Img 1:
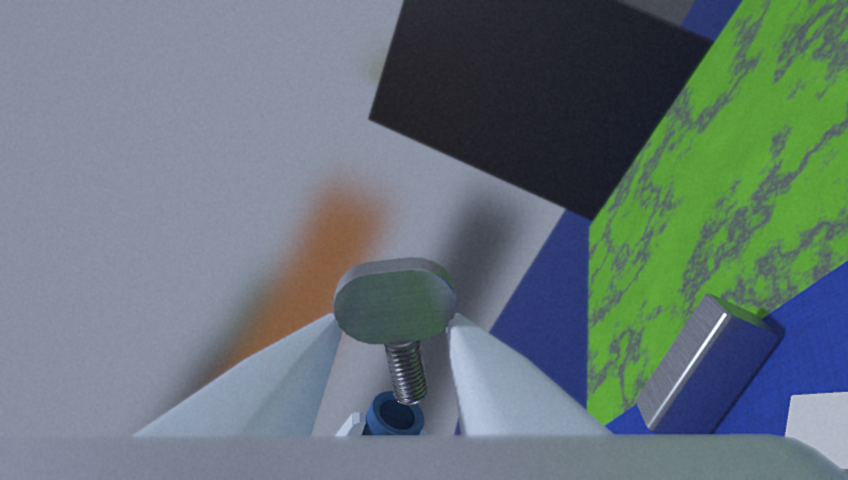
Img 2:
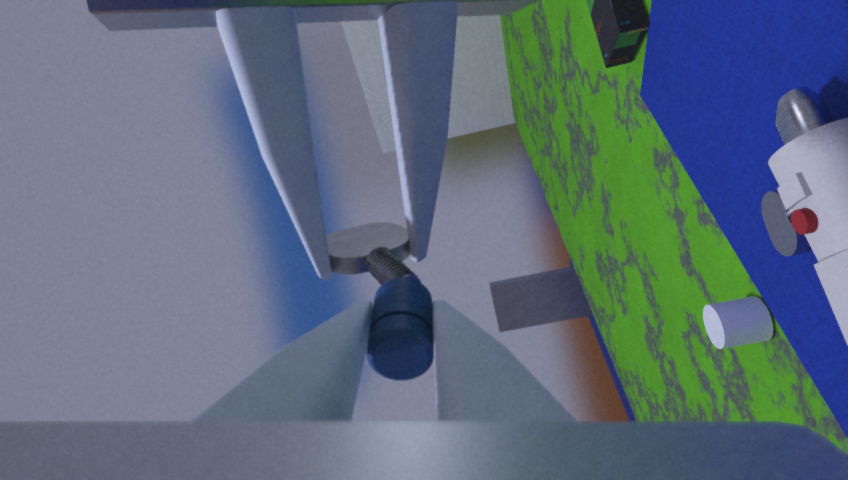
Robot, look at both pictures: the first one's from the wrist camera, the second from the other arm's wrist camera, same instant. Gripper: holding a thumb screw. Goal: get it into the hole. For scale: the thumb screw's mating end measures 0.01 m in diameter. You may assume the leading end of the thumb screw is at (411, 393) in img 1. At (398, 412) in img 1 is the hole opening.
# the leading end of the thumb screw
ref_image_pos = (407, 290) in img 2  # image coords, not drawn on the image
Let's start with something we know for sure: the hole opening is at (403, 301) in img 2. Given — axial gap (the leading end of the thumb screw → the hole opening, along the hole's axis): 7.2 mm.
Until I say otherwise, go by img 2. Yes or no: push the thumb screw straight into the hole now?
No. Tilt the thumb screw's back end 28° to the right and 3° nearer to the camera, pivoting on its tip. Shift the thumb screw 1.2 mm to the left and 0.8 mm nearer to the camera. Then guide it straight in.
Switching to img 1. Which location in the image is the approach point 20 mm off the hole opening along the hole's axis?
(424, 361)
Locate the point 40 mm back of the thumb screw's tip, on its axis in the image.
(390, 272)
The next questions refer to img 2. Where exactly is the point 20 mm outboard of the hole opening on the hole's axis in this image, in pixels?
(405, 264)
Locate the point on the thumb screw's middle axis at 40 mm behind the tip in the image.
(356, 236)
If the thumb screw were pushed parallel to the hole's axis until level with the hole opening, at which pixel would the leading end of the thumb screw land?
(407, 304)
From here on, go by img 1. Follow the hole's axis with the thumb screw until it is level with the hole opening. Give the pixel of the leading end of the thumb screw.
(402, 410)
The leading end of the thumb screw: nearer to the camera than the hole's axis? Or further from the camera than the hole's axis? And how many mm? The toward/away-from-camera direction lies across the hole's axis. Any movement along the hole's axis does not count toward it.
further, 1.2 mm
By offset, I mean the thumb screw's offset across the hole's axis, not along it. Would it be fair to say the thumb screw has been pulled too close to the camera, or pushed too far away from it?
pushed
